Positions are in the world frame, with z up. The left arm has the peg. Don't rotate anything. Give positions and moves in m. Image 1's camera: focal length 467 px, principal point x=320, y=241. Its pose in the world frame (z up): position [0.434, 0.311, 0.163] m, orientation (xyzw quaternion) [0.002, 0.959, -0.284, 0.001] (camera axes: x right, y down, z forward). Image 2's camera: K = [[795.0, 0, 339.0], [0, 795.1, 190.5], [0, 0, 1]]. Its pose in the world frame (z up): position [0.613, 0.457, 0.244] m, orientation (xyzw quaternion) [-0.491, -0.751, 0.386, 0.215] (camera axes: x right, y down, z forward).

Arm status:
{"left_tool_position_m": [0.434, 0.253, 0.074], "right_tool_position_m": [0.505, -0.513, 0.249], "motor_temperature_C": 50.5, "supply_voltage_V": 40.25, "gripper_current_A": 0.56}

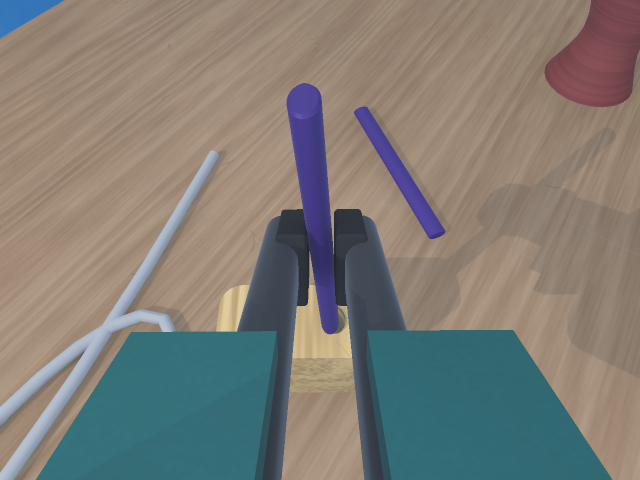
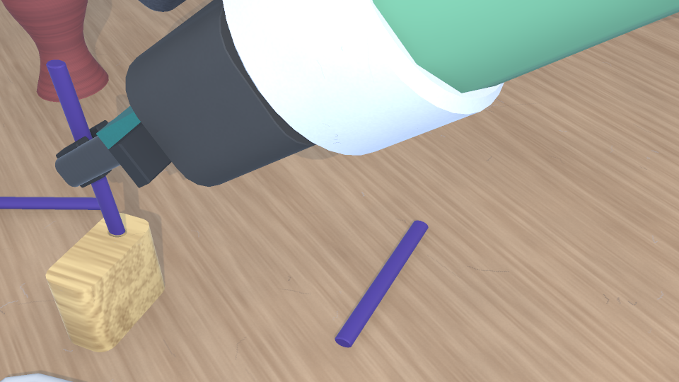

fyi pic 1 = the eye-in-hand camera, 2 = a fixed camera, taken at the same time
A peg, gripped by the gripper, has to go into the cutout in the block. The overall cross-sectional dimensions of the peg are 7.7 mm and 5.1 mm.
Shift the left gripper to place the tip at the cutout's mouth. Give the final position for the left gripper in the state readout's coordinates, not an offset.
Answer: [0.432, 0.251, 0.072]
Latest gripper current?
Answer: 0.56 A
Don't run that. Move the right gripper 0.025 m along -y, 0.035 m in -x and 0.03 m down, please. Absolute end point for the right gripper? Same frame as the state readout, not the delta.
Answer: [0.470, -0.538, 0.219]
